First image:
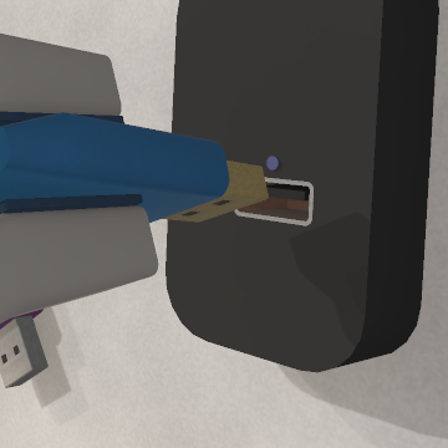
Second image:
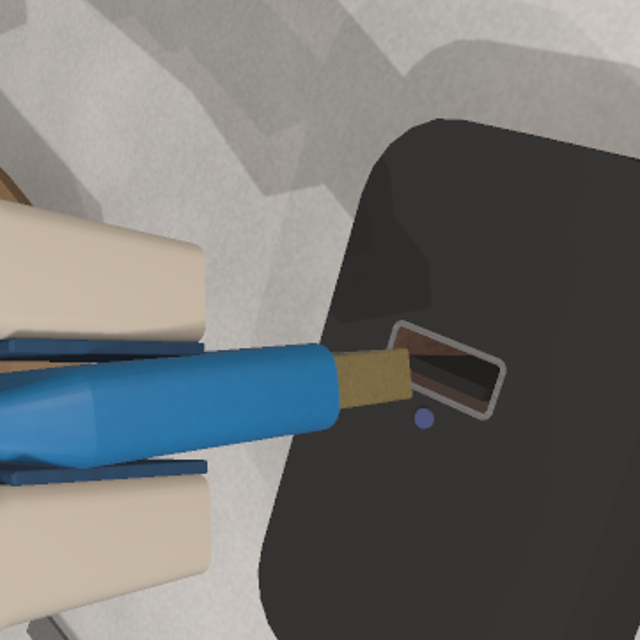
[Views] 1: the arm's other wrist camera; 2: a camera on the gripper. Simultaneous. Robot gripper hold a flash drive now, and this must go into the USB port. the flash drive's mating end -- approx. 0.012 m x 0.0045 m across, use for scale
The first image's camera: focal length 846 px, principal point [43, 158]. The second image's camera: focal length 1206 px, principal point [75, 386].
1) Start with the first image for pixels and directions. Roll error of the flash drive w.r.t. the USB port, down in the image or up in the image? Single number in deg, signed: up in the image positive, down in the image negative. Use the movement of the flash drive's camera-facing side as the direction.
22.2
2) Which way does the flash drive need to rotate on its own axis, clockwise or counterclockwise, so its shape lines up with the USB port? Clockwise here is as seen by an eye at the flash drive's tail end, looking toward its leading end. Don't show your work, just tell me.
Clockwise
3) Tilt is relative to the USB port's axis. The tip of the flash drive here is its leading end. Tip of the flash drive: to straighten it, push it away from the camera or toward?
Toward
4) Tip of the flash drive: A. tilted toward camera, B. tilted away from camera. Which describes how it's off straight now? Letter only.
B
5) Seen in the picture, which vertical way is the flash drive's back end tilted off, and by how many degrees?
Up, 6.2°
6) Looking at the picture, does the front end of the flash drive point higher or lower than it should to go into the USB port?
lower
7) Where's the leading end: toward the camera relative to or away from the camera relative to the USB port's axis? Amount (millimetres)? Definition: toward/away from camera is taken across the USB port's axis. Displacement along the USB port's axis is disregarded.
Toward, 1.1 mm
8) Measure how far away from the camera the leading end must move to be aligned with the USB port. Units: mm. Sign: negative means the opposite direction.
1.1
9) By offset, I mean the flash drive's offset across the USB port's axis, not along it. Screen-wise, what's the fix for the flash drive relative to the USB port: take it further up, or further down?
Take it further down on the screen.
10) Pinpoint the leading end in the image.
[229, 195]
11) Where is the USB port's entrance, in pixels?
[272, 199]
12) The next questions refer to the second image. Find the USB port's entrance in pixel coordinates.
[441, 368]
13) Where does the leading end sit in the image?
[362, 375]
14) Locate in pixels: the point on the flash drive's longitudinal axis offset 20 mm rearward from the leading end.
[193, 397]
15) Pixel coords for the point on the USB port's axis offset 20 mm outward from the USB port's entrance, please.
[301, 367]
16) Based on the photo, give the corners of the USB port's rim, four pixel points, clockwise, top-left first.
[399, 325], [501, 366], [485, 415], [385, 370]
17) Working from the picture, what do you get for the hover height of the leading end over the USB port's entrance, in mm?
10.3 mm
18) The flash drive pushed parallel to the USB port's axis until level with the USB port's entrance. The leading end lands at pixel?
[430, 375]
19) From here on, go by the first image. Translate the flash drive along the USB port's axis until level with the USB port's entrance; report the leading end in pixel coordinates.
[277, 192]
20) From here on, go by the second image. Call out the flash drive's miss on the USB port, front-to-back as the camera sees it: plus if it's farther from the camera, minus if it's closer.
+1.2 mm
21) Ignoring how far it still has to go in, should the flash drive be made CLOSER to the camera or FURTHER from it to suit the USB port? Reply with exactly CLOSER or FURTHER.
CLOSER
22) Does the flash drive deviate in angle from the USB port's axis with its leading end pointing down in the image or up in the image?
Up
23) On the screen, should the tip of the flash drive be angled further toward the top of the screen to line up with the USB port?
No
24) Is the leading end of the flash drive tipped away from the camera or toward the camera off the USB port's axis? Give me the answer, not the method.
Toward
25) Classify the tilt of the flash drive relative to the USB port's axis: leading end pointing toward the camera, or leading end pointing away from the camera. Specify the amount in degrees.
Toward, 4.3°
